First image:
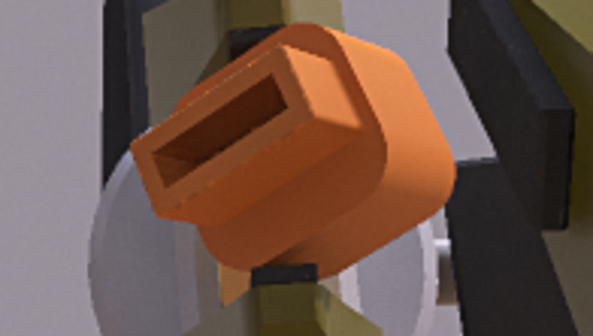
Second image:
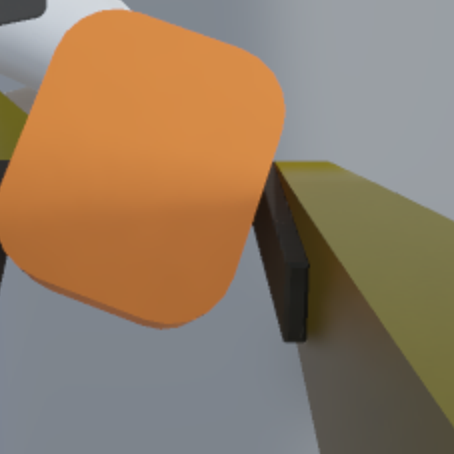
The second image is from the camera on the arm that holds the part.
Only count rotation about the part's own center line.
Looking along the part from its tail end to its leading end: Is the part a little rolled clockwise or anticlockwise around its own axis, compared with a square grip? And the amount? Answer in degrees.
clockwise, 20 deg
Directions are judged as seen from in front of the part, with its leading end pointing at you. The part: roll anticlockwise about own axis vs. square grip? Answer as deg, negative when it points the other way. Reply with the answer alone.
20
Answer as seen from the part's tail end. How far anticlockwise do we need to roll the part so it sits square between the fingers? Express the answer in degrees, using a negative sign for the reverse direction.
20
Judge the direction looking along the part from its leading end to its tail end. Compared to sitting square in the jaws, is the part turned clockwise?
no
